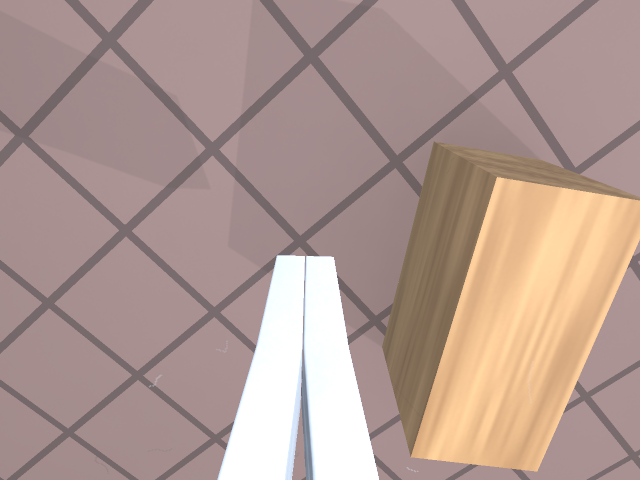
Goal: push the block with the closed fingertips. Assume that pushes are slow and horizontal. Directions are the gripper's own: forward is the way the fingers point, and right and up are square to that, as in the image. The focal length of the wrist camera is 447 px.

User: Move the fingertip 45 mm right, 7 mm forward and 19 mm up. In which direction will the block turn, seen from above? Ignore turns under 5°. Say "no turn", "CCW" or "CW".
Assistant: CW

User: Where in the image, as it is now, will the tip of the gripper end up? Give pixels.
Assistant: (508, 215)

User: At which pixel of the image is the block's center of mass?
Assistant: (481, 294)

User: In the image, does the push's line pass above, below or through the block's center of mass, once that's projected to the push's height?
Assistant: Above it
